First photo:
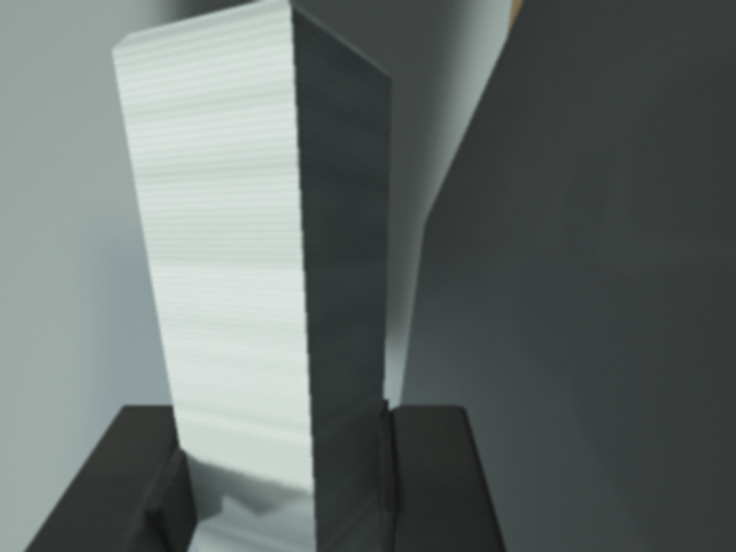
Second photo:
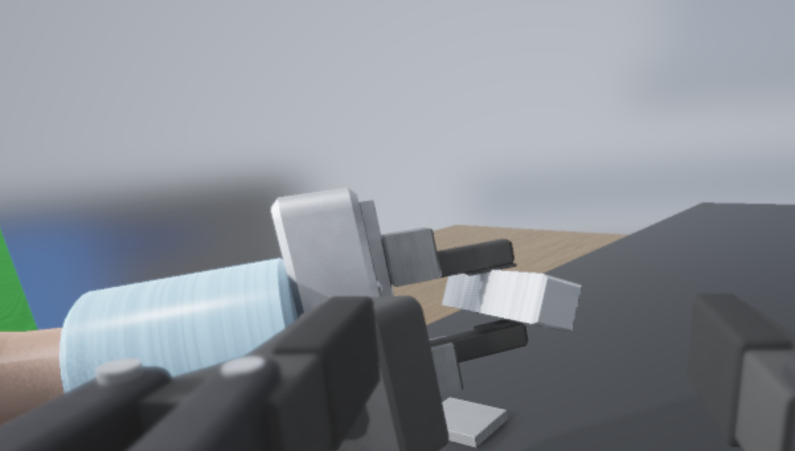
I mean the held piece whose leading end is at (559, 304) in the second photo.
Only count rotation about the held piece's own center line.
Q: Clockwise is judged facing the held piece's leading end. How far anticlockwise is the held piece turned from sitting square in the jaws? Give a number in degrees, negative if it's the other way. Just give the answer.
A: -26
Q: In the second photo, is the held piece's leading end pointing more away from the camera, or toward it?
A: Toward
